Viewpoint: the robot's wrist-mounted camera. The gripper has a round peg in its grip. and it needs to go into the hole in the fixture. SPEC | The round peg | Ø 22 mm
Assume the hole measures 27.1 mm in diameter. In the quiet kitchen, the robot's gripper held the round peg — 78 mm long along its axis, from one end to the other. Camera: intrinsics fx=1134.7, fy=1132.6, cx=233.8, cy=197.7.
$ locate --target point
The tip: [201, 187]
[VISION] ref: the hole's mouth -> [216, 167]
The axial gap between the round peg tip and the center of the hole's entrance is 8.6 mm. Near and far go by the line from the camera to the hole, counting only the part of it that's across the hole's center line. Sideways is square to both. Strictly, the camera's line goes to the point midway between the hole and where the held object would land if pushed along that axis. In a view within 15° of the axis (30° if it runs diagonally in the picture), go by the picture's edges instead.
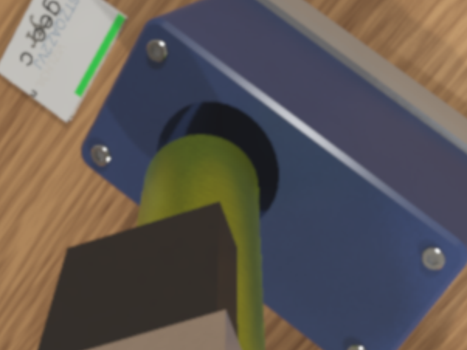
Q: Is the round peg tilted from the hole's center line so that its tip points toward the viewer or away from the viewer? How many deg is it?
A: away, 17°

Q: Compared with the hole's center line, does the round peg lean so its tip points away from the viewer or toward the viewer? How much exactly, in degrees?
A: away, 17°

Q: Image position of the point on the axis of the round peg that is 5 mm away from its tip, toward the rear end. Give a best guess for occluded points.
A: [200, 198]

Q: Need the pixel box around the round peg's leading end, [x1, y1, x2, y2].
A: [144, 135, 257, 237]

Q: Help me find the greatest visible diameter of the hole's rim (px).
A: 136 px

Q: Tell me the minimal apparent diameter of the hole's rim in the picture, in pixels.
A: 115 px

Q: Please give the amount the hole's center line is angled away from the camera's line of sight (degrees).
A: 31°

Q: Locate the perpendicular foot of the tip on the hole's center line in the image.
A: [197, 180]

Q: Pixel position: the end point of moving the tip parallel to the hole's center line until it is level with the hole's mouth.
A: [220, 174]

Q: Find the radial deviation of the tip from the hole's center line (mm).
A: 1.6 mm
